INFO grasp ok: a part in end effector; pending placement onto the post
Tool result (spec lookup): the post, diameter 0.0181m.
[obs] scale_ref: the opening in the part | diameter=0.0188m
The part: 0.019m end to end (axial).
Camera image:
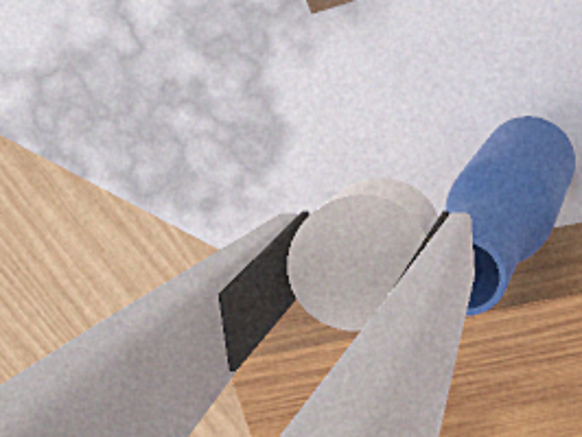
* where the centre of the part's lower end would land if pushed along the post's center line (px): x=392, y=223
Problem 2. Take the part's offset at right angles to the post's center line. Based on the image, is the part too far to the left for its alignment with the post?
Yes
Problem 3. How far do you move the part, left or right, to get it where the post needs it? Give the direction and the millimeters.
13.9 mm right
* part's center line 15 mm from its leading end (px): x=364, y=257
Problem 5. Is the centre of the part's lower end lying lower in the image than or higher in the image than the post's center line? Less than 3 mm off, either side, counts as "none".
higher
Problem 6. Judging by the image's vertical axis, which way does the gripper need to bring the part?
Down
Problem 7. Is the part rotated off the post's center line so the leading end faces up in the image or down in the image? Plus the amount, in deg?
down, 9°
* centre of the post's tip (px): x=463, y=276
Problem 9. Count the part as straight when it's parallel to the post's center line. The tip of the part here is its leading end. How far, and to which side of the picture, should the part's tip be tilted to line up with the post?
9° to the right
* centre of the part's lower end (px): x=379, y=237
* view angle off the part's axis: 16°
